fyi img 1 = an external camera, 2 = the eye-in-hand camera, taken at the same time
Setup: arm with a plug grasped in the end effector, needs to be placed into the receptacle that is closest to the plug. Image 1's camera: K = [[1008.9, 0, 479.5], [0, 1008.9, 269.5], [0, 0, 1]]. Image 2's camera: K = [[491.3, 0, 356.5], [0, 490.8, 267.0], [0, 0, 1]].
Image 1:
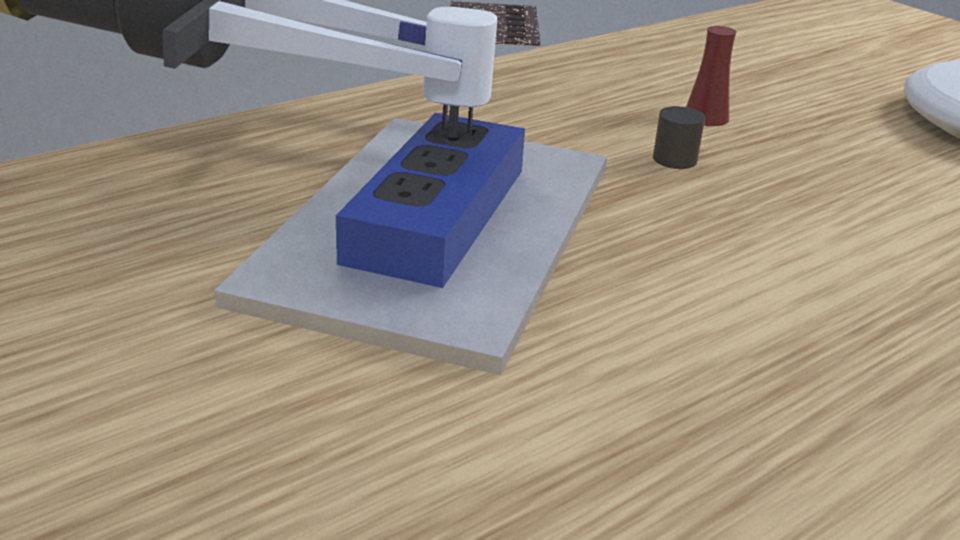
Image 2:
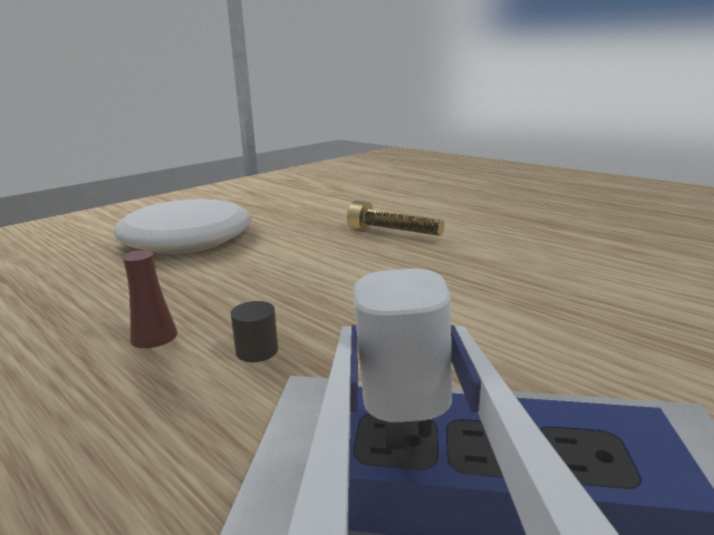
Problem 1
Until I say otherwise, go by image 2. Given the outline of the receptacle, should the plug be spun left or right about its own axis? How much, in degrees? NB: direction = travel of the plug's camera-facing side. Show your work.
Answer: Across its lower end, its midline runs from (385, 436) to (431, 433)
Matched to the receptacle, that would run from (385, 434) to (431, 435)
So it's rolled about 8° right
Answer: Left, 8°
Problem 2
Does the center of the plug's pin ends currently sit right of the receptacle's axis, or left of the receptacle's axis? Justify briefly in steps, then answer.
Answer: Lower end at (408, 434), receptacle at (396, 439)
Gap along the axis ≈ 2.4 mm
Pushed straight in, it lands at (408, 440)
Its miss has a component of 11.9 px right
Scale that way ≈ 2.8 px/mm
Offset = 11.9 / 2.8 = 4.2 mm
Answer: Right
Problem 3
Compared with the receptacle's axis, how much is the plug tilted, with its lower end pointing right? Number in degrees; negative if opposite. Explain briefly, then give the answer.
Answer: Lower end at (408, 434)
50 mm back along its center line: (401, 310)
If it were straight, that would be at (412, 310)
The difference has a component of 11.1 px left
At about 3.17 px/mm, that's 11.1 / 3.17 = 3.5 mm
Its tail end leans asin(3.5 / 50) = 4° that way, so its lower end points right
Answer: 4
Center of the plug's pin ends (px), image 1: (454, 132)
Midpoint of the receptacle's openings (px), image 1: (457, 134)
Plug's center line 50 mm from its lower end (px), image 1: (461, 31)
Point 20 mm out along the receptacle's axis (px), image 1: (458, 96)
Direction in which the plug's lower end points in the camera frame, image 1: [-0.07, 0.88, 0.46]
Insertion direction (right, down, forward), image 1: [-0.05, 0.85, 0.52]
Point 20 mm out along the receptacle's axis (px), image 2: (397, 393)
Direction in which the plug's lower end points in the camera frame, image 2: [0.08, 0.92, 0.38]
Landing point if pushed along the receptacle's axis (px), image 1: (454, 137)
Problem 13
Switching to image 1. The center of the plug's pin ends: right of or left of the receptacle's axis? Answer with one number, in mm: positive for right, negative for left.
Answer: -1.2
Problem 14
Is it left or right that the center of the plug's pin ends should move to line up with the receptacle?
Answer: Right
